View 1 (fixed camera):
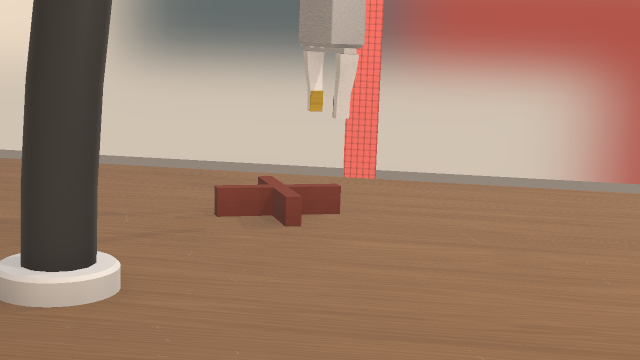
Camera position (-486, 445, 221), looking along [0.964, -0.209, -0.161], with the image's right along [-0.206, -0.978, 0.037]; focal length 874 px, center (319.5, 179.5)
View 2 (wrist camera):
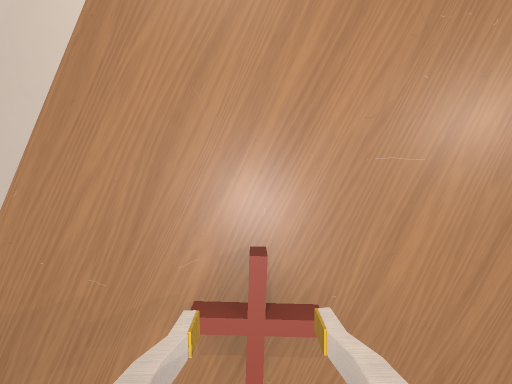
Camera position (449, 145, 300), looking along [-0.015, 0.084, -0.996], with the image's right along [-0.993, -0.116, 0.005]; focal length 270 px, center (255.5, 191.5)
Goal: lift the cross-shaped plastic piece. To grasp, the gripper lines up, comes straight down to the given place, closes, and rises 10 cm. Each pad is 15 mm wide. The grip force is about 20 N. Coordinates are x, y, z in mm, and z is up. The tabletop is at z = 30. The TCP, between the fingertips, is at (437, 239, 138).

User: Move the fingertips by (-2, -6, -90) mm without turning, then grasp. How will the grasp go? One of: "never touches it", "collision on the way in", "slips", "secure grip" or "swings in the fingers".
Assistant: secure grip

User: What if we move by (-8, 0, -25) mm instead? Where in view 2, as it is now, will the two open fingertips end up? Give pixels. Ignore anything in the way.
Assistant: (218, 303) and (318, 301)

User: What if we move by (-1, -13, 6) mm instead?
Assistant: (200, 306) and (320, 304)

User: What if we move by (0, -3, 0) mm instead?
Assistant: (200, 317) and (315, 314)

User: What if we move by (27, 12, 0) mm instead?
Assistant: (154, 334) and (269, 332)

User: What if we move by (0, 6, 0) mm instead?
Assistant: (198, 330) and (313, 328)

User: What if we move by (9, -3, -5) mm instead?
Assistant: (187, 310) and (299, 308)

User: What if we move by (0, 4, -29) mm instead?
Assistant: (207, 304) and (305, 302)

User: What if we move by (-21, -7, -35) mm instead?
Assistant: (238, 290) and (333, 288)
